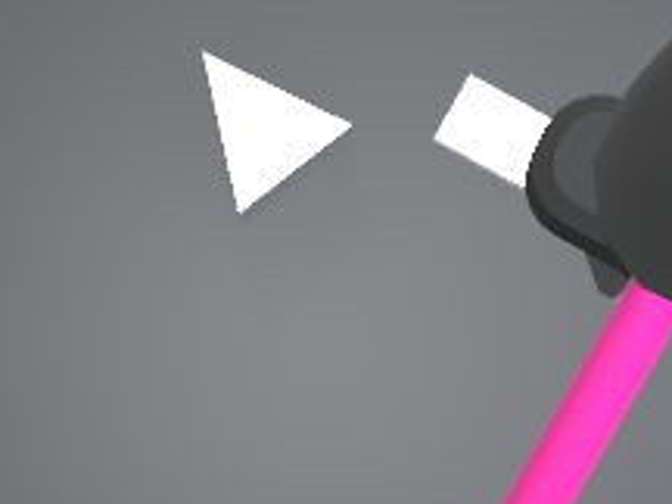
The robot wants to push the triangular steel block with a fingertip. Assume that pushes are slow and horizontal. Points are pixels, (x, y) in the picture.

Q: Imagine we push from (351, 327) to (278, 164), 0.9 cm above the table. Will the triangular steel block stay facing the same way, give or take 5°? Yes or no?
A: Yes
